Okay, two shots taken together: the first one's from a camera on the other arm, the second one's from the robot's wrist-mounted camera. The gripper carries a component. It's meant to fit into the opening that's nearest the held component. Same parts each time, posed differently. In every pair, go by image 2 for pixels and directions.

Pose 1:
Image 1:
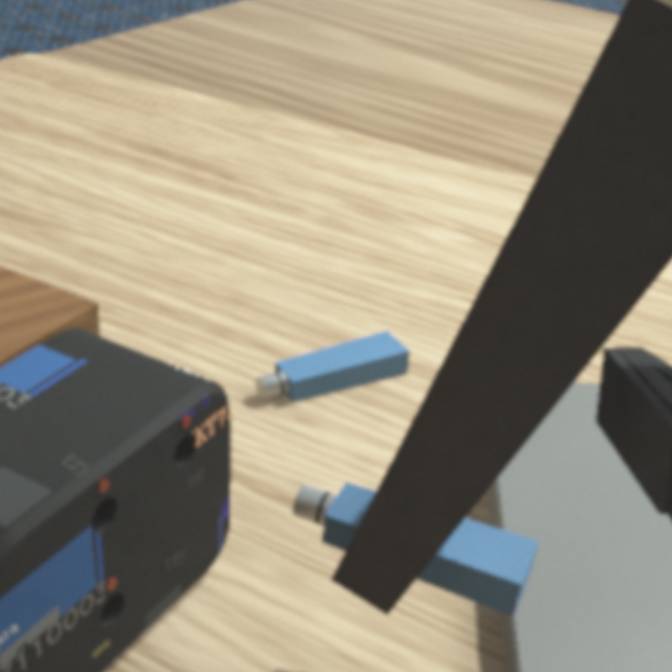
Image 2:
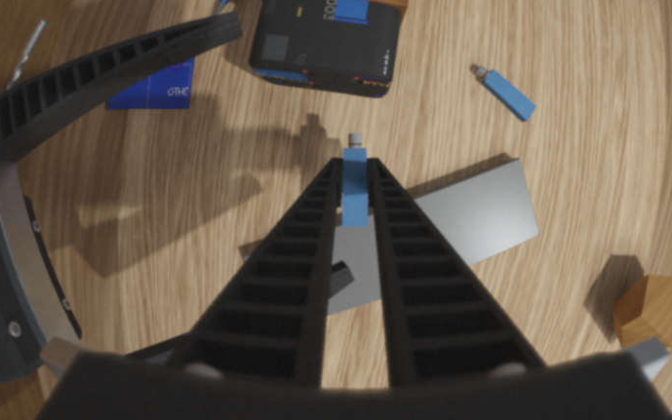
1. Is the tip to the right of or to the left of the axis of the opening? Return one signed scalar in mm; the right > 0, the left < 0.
2.7
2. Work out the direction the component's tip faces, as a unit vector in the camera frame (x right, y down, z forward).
[0.00, -1.00, -0.07]

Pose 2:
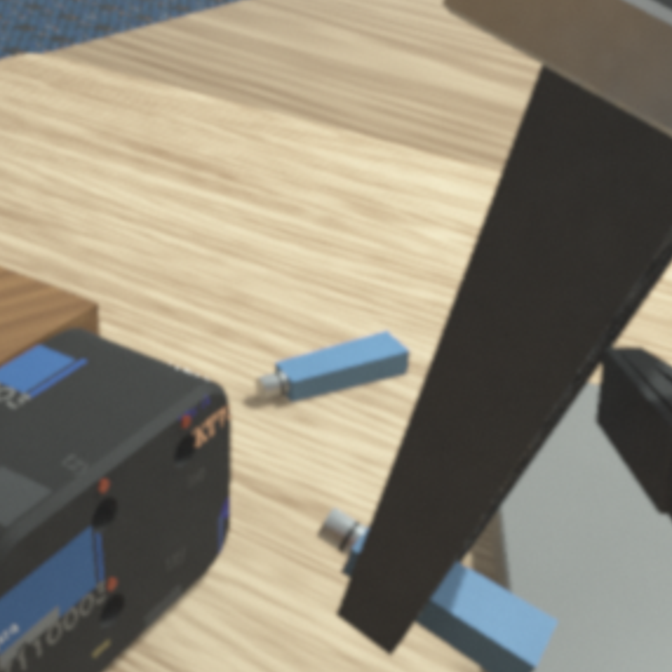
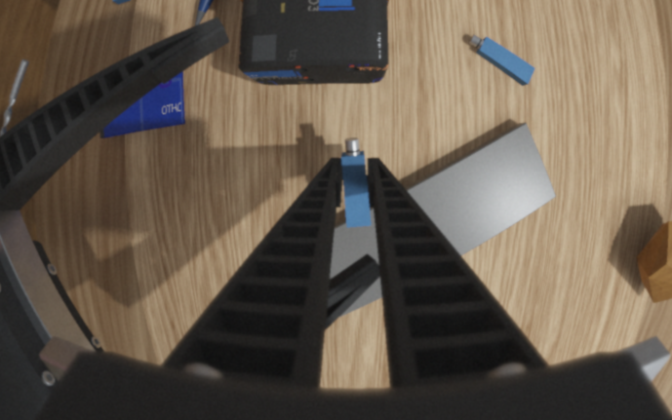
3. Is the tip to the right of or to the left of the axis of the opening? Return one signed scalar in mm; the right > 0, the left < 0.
0.0
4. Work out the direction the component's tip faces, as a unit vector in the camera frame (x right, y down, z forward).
[-0.08, -0.93, -0.35]

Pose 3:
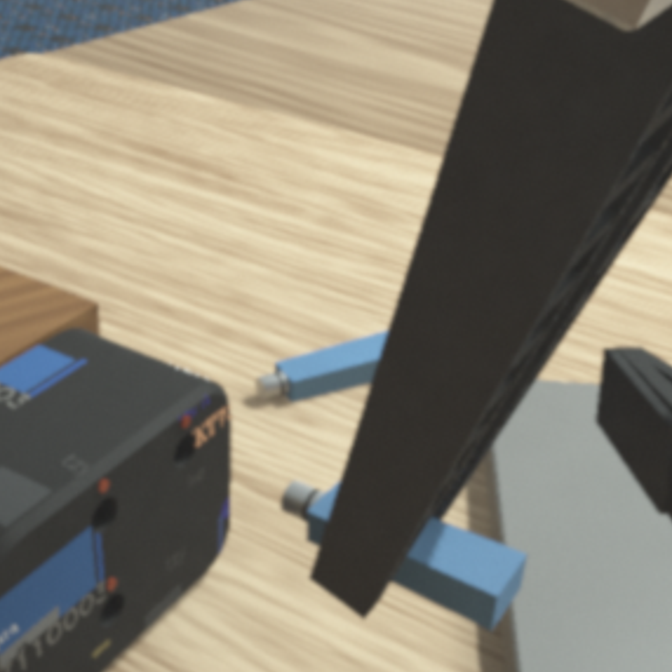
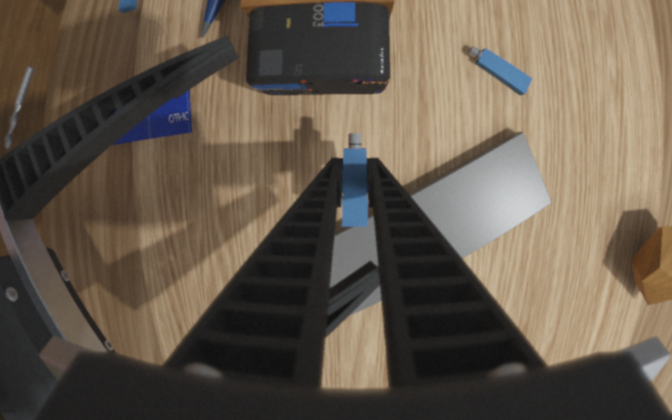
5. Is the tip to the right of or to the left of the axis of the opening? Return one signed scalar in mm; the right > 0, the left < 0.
0.0
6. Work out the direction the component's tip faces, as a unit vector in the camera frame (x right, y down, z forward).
[0.00, -1.00, -0.07]

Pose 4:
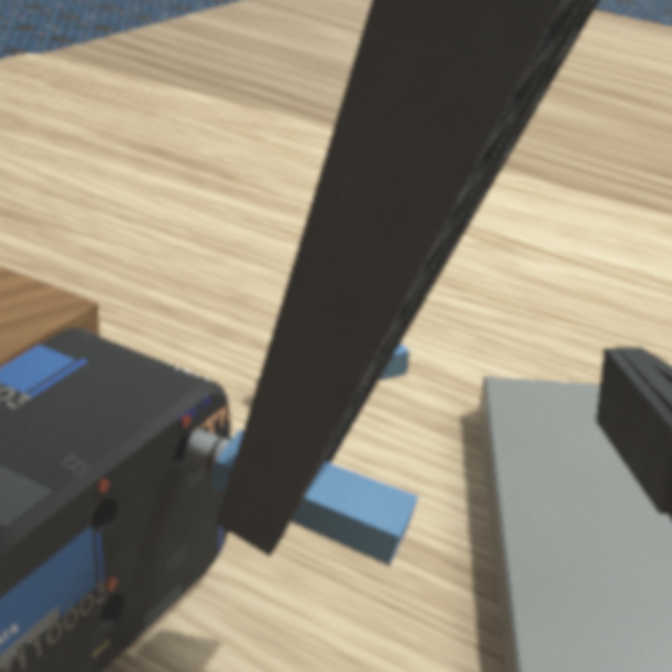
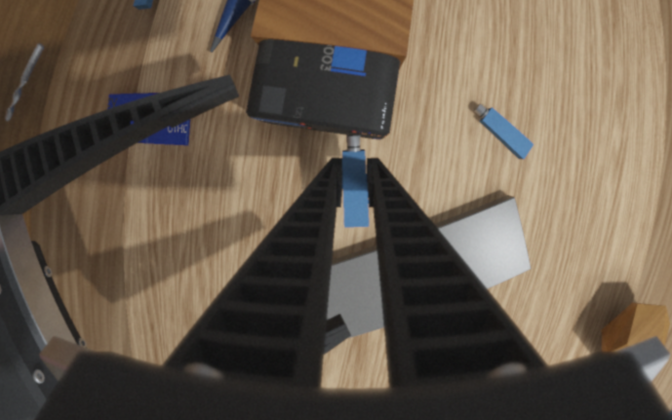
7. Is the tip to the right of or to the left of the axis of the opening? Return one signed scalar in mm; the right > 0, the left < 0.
0.0
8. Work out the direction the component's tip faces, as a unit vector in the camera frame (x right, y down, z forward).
[-0.04, -0.98, -0.20]

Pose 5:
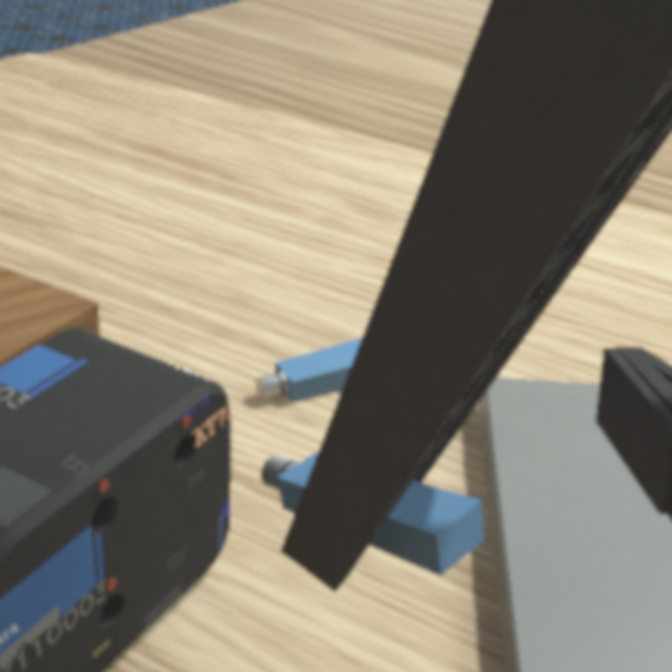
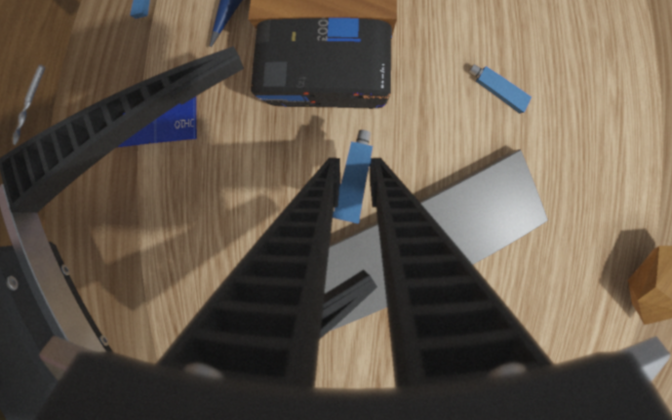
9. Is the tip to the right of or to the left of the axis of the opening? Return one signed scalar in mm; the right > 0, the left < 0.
4.1
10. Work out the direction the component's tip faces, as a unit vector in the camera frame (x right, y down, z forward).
[0.21, -0.96, 0.20]
